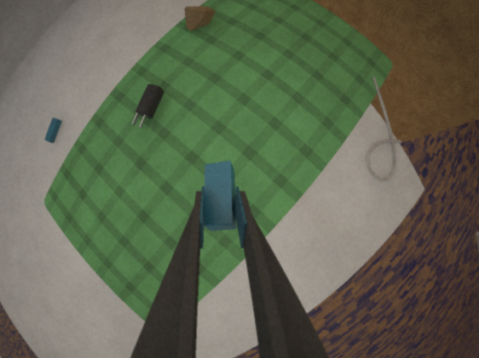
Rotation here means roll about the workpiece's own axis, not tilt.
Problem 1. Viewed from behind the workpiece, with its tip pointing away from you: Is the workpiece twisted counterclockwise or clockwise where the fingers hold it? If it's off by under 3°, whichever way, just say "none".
Counterclockwise
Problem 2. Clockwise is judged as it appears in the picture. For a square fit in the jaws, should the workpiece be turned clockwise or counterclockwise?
Clockwise
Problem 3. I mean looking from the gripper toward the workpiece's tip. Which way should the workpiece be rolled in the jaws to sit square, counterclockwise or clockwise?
Clockwise
